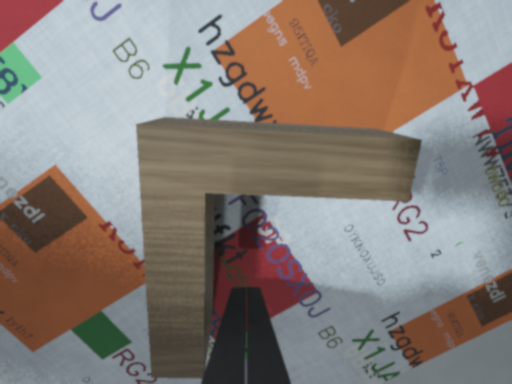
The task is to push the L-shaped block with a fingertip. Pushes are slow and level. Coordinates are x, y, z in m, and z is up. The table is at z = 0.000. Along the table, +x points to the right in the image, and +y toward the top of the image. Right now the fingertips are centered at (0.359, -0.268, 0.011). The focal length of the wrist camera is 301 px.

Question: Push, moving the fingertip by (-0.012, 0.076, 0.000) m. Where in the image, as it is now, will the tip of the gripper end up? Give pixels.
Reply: (209, 104)

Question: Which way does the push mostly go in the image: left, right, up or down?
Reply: up

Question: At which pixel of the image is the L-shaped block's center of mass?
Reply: (229, 212)

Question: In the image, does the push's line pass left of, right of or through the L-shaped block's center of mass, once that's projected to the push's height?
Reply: Through it

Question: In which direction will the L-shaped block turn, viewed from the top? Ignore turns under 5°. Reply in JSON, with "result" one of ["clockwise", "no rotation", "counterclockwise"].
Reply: {"result": "no rotation"}

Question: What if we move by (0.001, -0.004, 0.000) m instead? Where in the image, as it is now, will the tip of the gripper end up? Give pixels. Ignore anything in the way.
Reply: (249, 300)

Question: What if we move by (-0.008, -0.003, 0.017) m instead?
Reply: (223, 328)
